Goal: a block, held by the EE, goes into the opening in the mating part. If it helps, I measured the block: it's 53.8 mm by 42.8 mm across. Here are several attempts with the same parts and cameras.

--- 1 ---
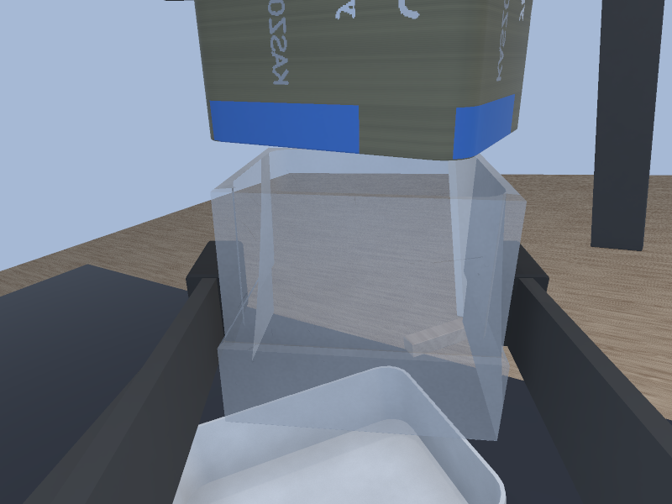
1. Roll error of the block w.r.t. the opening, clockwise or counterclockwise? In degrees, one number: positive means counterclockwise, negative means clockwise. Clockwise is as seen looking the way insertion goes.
-25

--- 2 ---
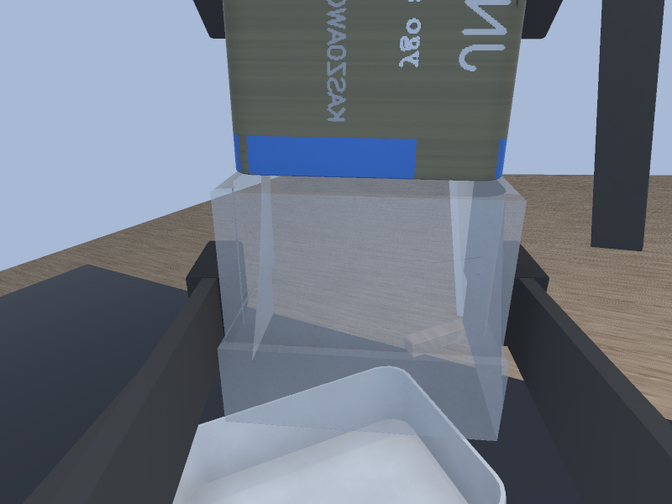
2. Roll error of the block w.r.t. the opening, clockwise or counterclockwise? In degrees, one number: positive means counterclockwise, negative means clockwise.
0

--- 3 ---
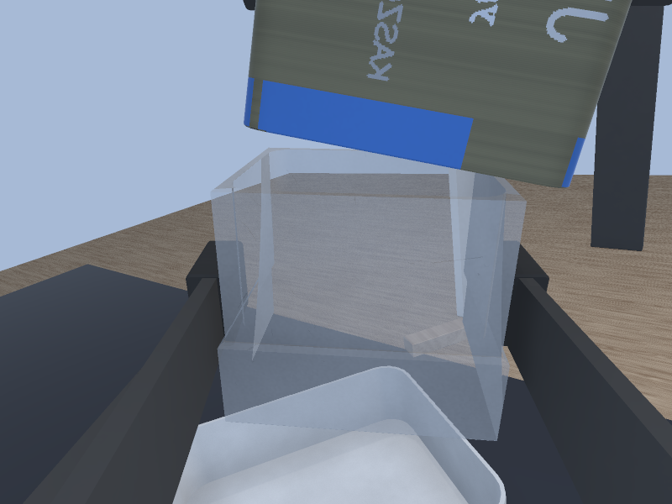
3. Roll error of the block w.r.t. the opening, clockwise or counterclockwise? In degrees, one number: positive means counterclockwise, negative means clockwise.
-4

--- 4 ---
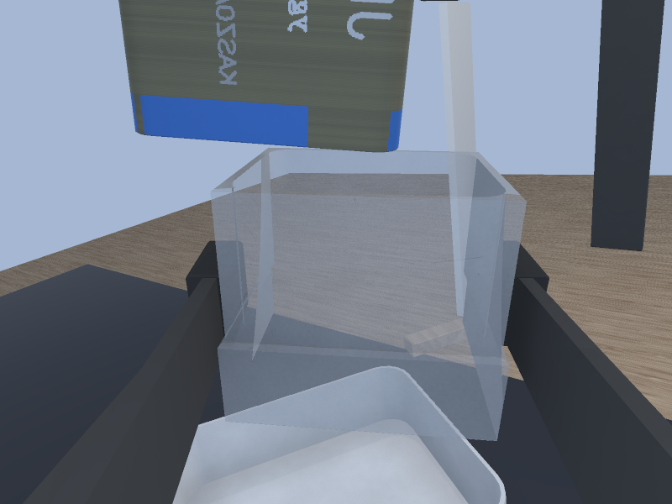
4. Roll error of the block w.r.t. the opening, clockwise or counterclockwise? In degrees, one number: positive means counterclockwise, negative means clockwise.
0

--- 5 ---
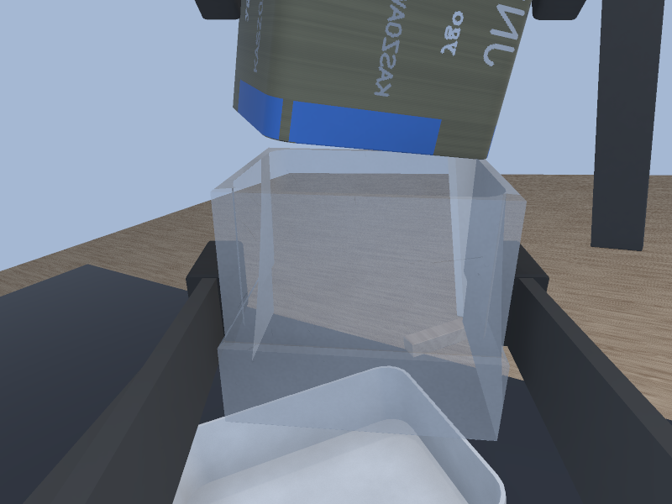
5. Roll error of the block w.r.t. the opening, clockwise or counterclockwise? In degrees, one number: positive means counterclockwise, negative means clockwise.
+27

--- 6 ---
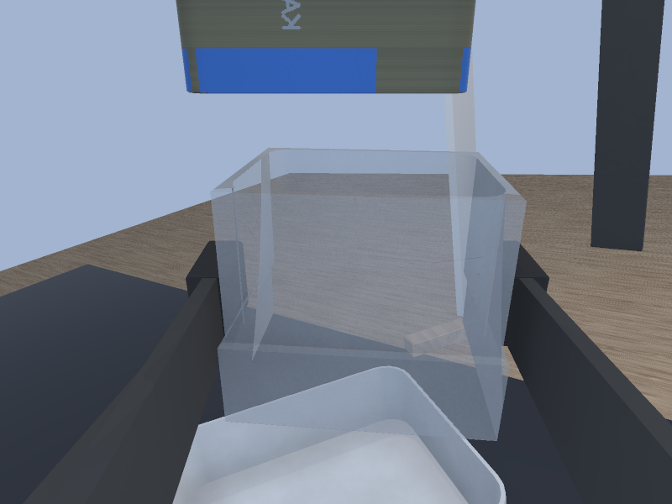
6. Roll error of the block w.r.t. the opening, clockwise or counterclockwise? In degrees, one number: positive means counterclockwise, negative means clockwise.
+3

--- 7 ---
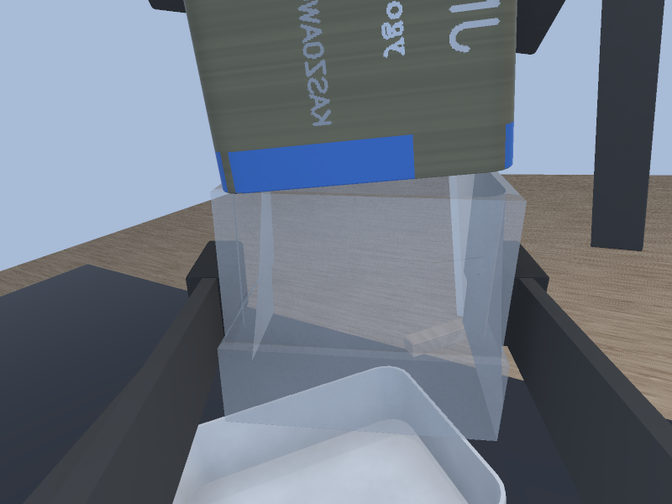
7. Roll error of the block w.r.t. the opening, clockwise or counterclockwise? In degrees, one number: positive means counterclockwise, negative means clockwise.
0

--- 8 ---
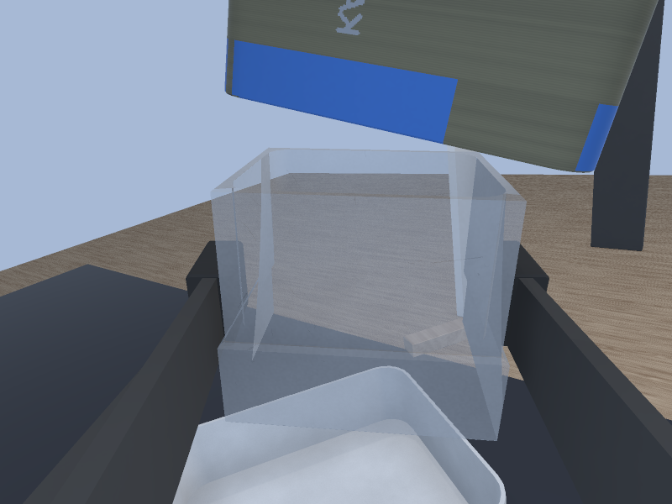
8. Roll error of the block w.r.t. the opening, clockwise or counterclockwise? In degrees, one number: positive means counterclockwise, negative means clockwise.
-20
